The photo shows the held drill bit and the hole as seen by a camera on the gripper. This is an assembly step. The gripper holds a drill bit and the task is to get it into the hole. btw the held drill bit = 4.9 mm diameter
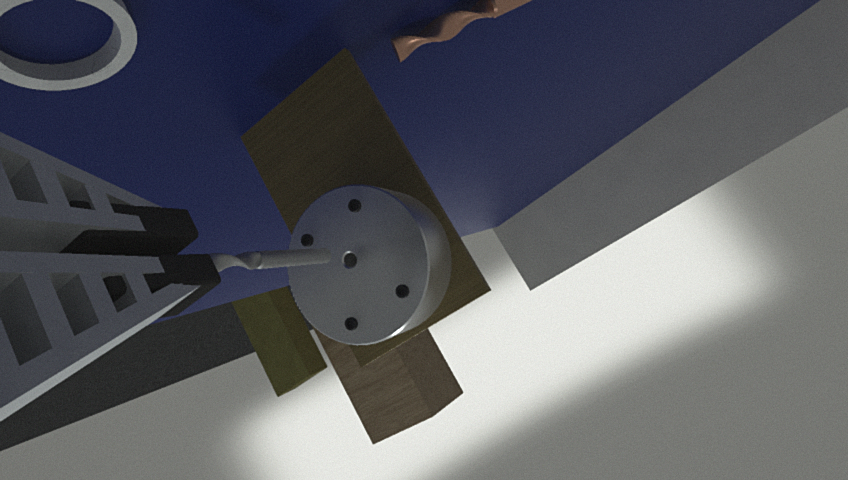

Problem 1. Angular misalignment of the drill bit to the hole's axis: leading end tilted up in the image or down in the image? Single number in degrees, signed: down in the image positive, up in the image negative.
-0.5
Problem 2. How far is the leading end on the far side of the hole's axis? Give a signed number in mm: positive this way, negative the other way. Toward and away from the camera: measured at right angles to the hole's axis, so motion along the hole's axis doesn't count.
1.9
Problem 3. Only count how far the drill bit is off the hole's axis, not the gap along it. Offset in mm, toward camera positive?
-1.9 mm
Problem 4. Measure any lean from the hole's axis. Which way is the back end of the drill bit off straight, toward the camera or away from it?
Away from the camera, by 2.1°.
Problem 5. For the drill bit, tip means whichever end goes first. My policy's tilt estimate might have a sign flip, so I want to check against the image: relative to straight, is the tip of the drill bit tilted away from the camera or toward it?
The tip is tilted toward the camera.
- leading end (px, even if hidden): (325, 255)
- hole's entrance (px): (349, 260)
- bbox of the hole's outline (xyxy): [343, 252, 356, 267]
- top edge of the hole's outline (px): (349, 252)
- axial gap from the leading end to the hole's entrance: 12.3 mm
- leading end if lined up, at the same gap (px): (331, 261)
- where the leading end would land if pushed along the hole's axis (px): (344, 254)
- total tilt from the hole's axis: 2.1 degrees
